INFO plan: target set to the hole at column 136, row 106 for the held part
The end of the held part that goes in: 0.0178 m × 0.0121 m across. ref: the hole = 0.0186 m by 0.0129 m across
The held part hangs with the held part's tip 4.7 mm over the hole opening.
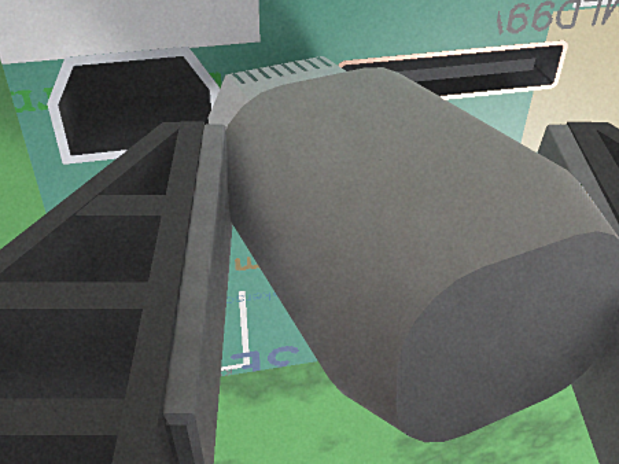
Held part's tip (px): (278, 111)
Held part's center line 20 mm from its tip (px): (355, 185)
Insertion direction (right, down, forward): [-0.17, -0.56, 0.81]
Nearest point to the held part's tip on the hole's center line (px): (135, 126)
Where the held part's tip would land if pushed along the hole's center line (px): (272, 91)
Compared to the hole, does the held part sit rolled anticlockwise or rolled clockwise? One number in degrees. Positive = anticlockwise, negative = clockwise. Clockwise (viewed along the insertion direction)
0
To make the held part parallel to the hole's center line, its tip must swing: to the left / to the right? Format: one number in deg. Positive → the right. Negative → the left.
+13
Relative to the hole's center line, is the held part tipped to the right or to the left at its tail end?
Right
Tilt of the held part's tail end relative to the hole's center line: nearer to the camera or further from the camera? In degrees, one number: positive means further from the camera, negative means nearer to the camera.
-8
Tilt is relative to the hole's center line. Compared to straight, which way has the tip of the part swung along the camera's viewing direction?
Away from the camera
